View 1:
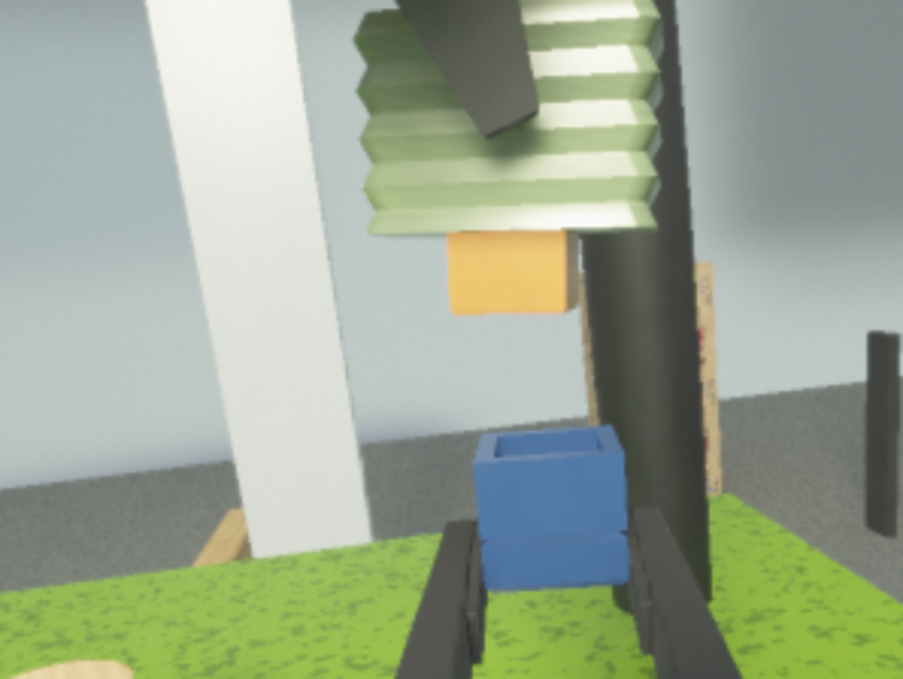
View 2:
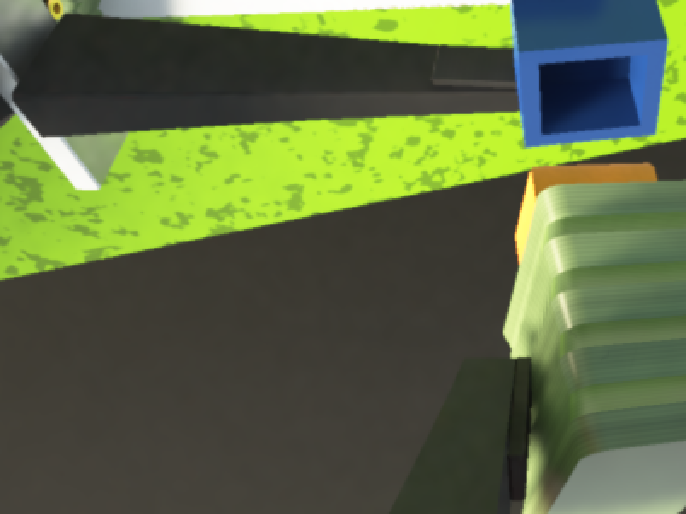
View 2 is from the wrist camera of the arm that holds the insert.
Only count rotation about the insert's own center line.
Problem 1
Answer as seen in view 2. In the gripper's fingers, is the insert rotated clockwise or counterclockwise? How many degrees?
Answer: 10 degrees clockwise
